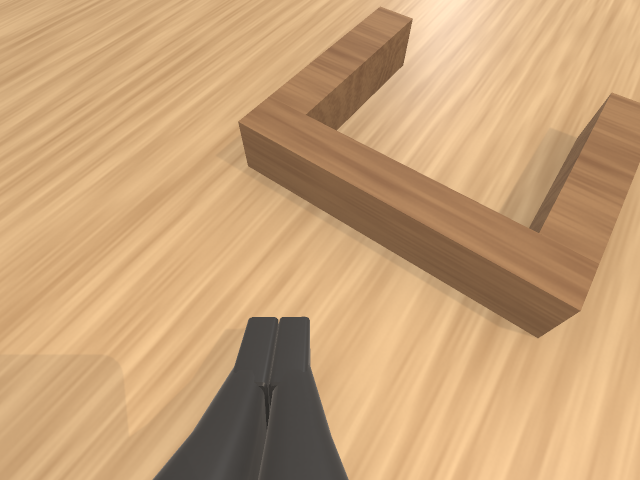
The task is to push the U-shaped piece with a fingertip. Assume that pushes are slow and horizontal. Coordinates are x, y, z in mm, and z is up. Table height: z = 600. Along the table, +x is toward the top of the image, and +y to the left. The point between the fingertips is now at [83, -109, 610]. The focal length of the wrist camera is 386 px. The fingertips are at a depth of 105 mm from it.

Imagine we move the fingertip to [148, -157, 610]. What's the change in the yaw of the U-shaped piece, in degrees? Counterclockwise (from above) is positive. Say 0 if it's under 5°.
0

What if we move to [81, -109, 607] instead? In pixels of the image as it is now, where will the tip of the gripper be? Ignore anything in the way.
[280, 354]

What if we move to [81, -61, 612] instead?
[97, 348]

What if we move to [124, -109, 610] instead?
[287, 219]

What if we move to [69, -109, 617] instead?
[274, 392]
